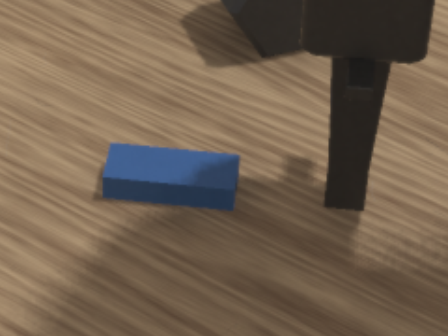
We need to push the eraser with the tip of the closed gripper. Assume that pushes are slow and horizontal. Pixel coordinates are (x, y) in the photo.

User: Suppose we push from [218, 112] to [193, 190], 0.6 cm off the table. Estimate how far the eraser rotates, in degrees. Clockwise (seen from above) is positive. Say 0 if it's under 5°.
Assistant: 36
